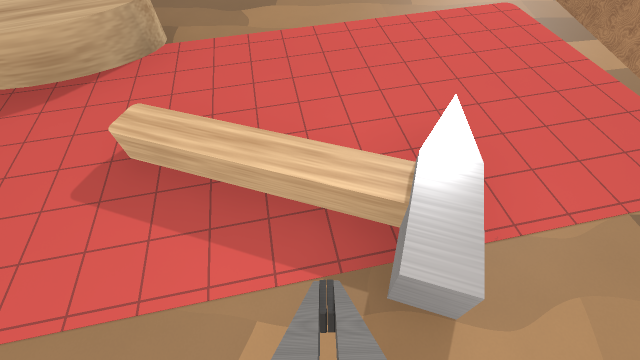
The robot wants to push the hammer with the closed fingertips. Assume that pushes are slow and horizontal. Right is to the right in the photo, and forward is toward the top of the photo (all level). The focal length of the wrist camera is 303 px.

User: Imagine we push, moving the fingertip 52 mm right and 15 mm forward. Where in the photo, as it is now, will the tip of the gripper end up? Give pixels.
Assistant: [460, 246]

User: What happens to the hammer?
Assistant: It slides, and turns counterclockwise by about 30° (seen from above).

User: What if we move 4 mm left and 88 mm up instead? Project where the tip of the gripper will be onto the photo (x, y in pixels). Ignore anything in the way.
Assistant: [289, 64]

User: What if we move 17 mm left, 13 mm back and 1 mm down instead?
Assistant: [276, 328]
